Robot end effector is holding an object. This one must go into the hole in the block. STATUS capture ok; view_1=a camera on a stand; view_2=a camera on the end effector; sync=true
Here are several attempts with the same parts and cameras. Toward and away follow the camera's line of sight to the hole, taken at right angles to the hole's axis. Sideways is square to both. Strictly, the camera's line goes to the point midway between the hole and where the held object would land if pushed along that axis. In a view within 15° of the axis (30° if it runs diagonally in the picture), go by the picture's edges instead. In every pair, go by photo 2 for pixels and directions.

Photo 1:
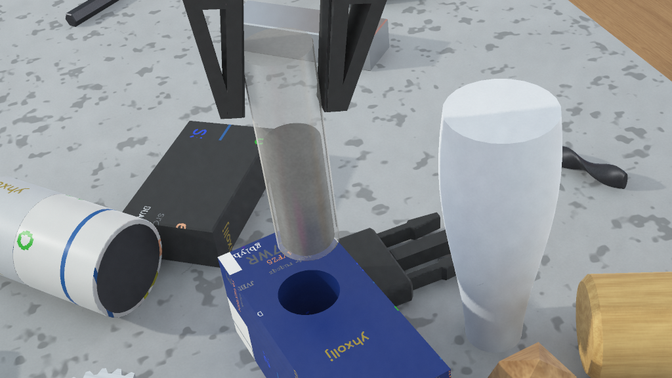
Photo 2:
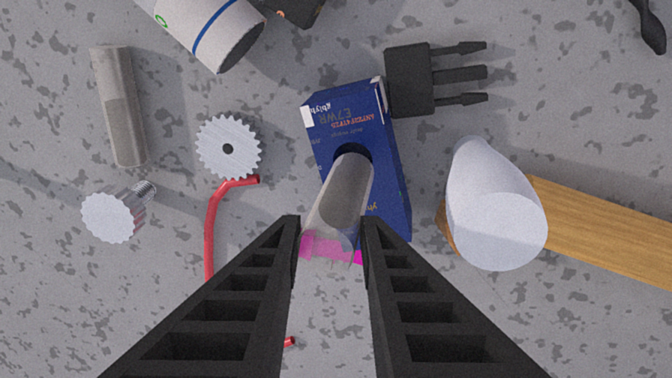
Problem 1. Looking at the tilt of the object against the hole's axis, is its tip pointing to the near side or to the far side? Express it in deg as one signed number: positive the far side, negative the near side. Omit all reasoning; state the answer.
-1

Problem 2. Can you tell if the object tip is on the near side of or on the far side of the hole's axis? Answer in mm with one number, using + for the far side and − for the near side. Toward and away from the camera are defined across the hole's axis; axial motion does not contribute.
-2

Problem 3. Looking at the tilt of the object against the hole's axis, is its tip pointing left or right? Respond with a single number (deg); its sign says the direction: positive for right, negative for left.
+1
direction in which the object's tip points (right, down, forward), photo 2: [0.17, -0.42, 0.89]

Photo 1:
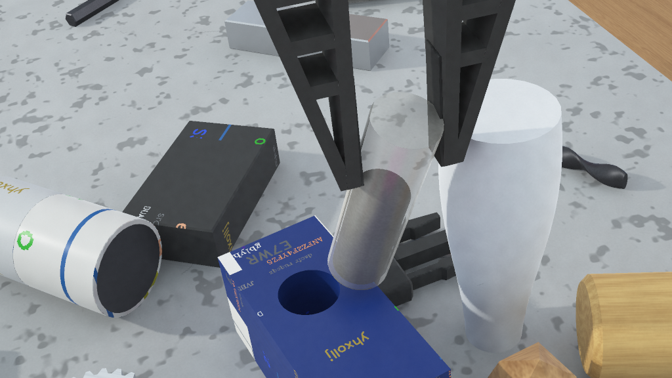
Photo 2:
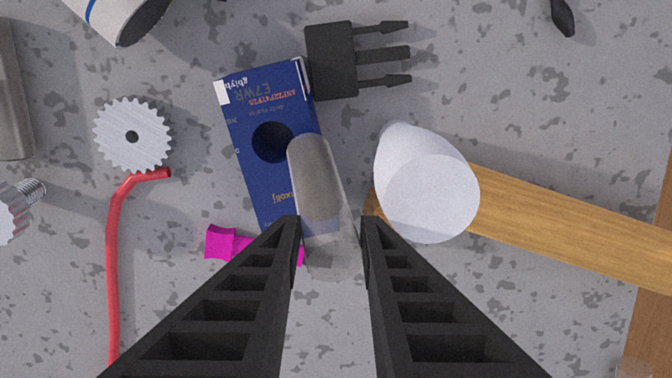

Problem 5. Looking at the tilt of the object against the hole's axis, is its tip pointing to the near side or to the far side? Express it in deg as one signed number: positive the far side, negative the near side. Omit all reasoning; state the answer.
-13

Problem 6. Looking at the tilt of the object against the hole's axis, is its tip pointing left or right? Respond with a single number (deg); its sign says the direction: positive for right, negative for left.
-16
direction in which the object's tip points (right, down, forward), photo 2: [-0.18, -0.60, 0.78]

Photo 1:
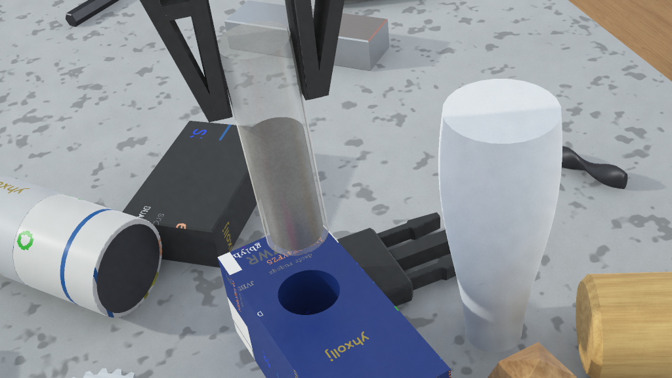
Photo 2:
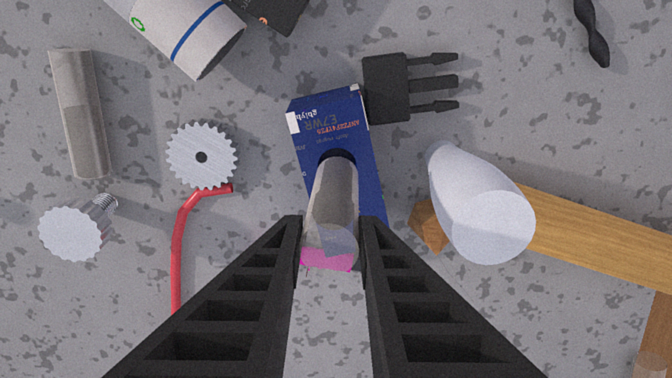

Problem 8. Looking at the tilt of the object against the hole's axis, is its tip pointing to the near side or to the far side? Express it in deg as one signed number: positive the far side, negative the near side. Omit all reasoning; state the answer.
0

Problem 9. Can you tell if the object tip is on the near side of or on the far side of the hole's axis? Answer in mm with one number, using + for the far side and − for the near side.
-3

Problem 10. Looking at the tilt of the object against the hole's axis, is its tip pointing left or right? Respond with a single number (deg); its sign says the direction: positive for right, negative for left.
+3
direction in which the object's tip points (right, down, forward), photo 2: [0.04, -0.38, 0.92]
